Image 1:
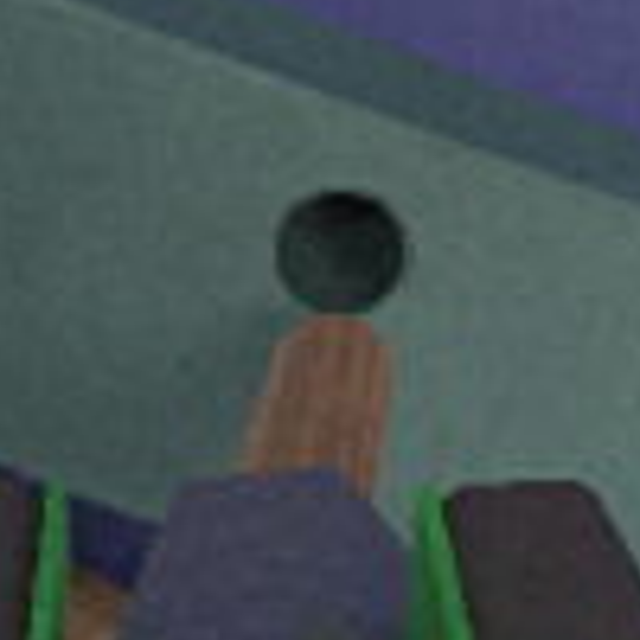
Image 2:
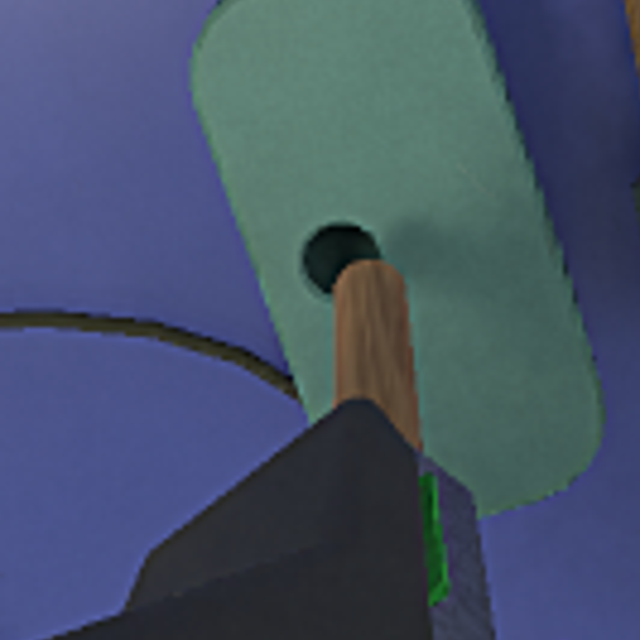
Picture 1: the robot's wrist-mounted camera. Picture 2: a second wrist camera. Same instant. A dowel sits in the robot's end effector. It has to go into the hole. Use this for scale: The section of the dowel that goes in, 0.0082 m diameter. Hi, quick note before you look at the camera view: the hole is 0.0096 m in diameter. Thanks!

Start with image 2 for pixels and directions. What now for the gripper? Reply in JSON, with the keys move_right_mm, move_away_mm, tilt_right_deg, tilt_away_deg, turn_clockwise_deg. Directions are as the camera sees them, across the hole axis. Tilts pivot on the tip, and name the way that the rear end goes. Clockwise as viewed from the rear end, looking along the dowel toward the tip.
{"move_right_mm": -3.5, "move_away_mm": 2.8, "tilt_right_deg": -3, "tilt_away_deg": -3, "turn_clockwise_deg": 0}
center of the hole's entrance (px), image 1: (339, 257)
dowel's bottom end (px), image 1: (333, 371)
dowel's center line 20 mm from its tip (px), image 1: (307, 477)
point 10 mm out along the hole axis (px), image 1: (340, 295)
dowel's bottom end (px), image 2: (370, 293)
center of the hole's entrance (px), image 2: (342, 263)
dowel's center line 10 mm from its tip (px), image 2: (372, 342)
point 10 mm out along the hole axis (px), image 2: (338, 301)
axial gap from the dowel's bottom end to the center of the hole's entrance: 13.0 mm
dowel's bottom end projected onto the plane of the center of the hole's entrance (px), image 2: (373, 243)
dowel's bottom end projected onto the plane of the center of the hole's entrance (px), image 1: (333, 315)

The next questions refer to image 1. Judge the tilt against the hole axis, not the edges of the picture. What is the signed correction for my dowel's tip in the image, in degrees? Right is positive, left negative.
-4°

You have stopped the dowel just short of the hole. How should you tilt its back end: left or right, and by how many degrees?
Right, 4°
